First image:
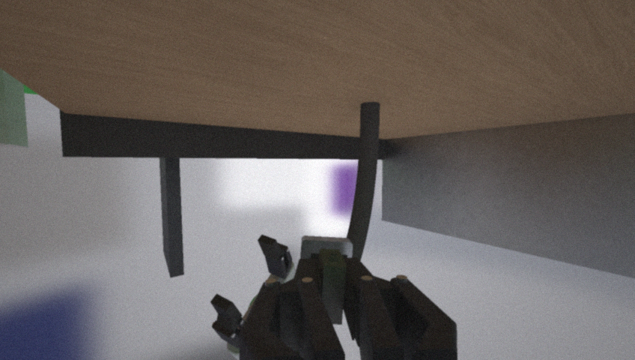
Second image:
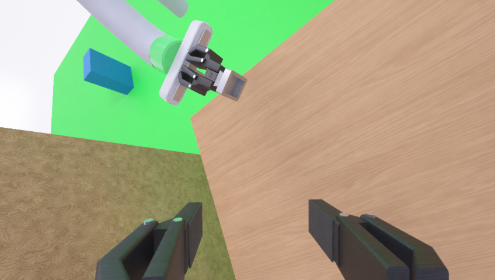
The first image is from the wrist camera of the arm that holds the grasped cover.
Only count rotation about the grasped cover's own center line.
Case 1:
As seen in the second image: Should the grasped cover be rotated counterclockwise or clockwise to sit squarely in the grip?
Clockwise
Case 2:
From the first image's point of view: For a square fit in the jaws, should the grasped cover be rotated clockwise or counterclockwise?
Counterclockwise
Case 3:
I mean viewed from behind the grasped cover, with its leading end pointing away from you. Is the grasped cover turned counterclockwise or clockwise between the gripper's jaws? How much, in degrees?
4° clockwise
